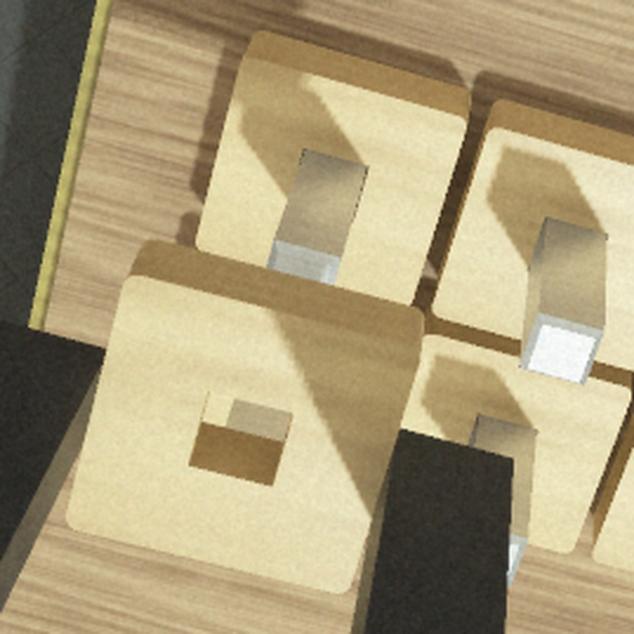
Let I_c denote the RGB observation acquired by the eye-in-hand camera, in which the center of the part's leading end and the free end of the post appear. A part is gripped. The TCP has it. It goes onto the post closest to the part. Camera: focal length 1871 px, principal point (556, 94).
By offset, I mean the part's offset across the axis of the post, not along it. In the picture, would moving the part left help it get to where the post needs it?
No
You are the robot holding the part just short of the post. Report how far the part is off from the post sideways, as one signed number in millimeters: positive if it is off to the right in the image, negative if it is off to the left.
-0.9 mm
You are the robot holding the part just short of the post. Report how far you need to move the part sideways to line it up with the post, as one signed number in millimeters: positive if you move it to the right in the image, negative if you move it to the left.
+0.9 mm
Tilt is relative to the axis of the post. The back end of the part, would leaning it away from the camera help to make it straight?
Yes
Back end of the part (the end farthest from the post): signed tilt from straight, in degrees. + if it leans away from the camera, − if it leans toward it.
-6°
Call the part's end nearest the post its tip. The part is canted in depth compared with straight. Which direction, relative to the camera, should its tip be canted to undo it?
Toward the camera
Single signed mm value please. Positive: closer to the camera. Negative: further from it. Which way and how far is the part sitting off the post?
2.5
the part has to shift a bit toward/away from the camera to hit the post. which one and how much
away, 2.5 mm
